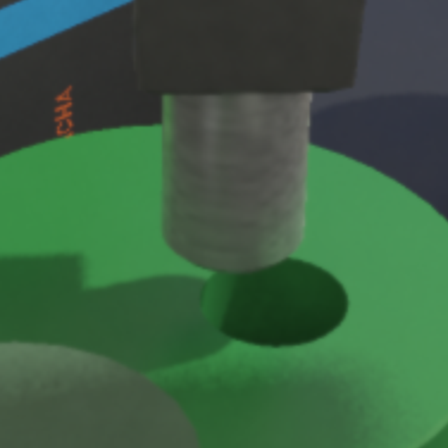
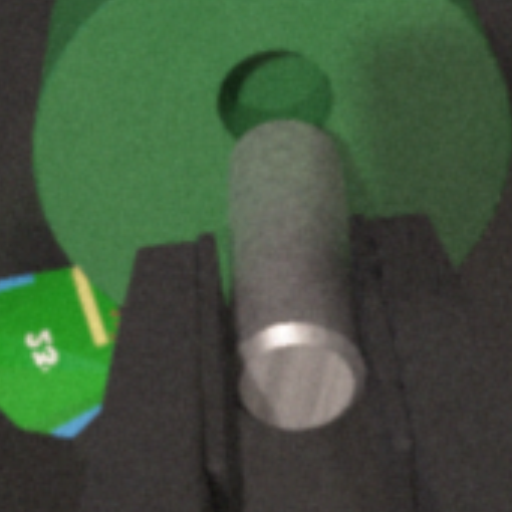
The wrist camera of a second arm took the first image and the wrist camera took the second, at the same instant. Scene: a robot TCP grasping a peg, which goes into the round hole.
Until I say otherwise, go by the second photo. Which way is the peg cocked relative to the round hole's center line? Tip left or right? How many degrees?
Right, 2.4°
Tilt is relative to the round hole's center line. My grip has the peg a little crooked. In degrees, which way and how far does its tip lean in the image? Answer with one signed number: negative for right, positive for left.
-2.4°
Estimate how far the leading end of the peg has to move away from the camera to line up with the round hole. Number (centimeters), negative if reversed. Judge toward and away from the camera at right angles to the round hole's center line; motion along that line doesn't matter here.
-0.39
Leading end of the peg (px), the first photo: (232, 240)
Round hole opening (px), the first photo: (274, 300)
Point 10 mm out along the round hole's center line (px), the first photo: (278, 209)
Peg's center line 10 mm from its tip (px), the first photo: (235, 143)
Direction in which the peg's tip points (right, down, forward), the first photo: [-0.04, 0.85, 0.53]
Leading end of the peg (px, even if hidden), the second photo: (284, 163)
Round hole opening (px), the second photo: (275, 102)
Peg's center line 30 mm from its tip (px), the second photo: (293, 336)
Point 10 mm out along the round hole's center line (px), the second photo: (281, 148)
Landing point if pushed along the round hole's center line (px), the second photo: (280, 131)
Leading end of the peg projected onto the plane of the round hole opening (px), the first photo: (230, 303)
